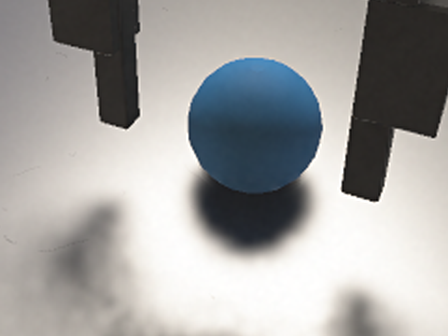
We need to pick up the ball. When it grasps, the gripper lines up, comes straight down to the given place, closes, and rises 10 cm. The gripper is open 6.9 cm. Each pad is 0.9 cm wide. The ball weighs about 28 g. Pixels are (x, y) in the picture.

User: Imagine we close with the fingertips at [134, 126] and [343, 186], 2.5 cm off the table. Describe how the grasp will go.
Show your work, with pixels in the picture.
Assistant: Way in: clear.
The fingers overlap it by 1.2 cm from their tips.
They meet a corner or a slope.
That's too steep for friction to hold.
Answer: It slips out as the fingers close.
